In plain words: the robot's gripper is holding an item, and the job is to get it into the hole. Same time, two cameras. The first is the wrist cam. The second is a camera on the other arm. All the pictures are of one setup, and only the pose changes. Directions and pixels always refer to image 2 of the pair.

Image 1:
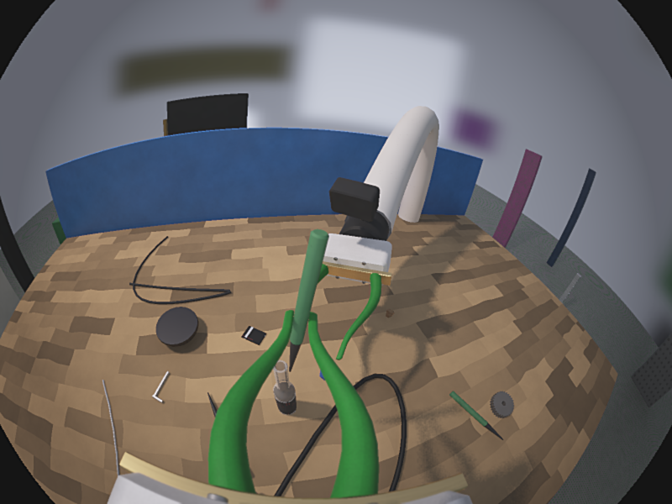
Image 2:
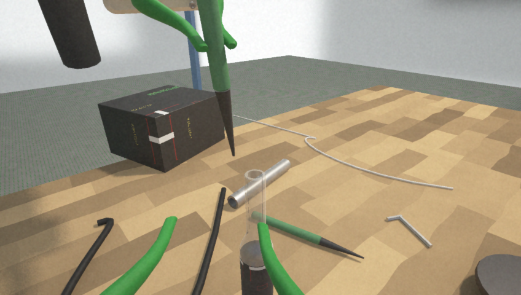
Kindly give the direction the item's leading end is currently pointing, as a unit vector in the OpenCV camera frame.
[0.09, 0.83, 0.55]

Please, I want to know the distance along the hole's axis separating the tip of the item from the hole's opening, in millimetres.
10.4 mm

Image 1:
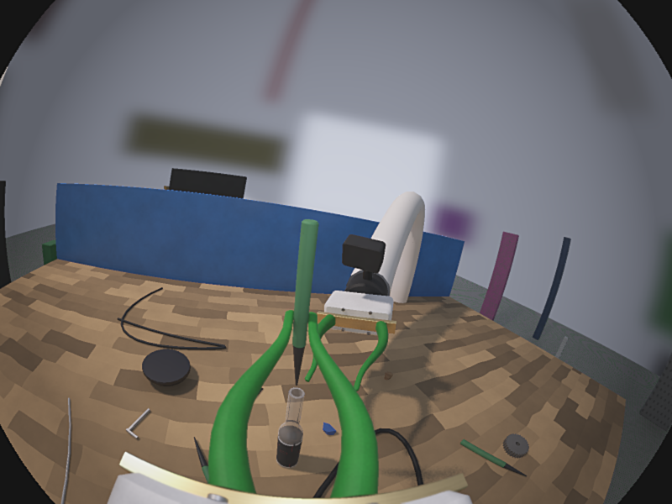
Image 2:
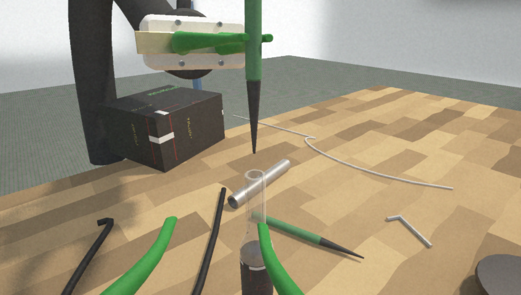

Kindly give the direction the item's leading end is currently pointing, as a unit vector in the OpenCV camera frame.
[0.00, 0.95, 0.32]

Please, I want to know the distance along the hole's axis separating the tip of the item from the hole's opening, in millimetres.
12.0 mm

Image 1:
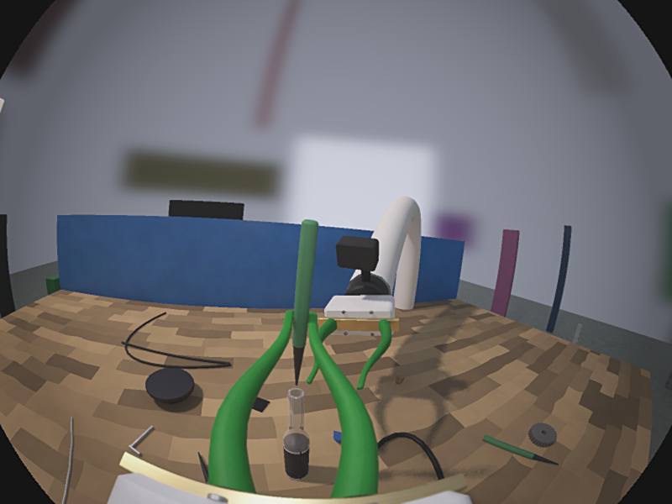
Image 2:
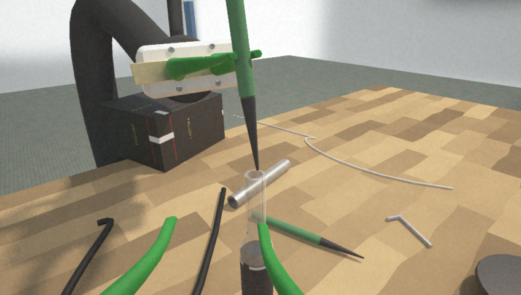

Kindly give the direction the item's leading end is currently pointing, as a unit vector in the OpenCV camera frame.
[0.12, 0.95, 0.27]

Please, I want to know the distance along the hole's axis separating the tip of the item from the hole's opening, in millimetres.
4.8 mm
